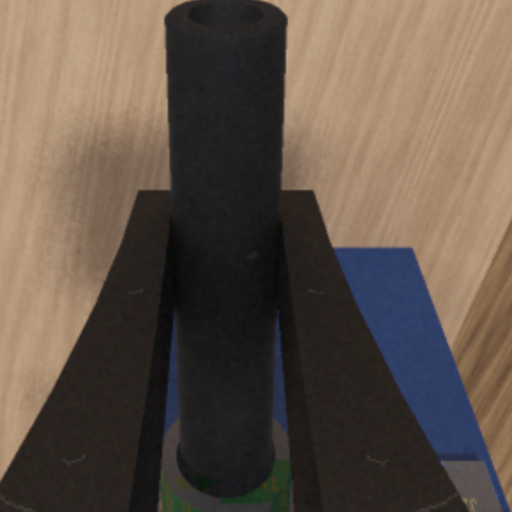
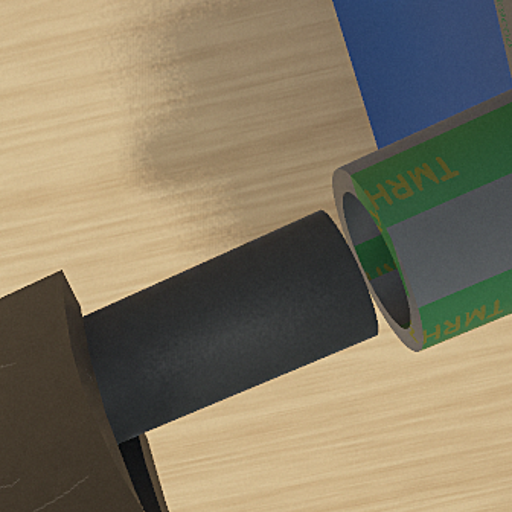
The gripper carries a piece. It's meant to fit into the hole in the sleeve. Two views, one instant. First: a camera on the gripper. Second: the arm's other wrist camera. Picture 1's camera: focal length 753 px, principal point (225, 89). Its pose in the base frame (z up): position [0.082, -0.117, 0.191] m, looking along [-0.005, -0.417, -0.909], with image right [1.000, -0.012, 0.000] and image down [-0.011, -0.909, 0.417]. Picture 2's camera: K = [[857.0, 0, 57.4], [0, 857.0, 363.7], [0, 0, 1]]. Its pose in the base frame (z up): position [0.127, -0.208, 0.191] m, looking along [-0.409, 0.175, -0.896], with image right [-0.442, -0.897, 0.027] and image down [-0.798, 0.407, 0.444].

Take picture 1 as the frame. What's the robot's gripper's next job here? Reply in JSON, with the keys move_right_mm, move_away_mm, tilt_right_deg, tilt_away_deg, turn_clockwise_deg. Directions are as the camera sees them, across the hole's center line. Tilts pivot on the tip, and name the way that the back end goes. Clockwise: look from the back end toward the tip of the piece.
{"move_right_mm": 0.0, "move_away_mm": 0.0, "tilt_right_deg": 0, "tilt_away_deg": 0, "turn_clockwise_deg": 0}
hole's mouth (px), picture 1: (226, 453)
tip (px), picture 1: (225, 439)
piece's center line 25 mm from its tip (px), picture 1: (225, 324)
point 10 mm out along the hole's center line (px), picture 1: (226, 410)
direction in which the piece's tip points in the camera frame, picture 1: [0.00, 0.91, 0.42]
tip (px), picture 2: (347, 273)
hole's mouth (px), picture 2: (375, 260)
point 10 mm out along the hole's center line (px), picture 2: (291, 297)
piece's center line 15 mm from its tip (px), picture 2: (224, 326)
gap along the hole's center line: 3.3 mm
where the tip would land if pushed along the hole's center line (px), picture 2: (375, 260)
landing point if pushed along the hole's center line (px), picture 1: (225, 453)
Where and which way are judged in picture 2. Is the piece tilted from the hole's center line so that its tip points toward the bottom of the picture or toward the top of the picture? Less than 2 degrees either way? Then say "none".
none
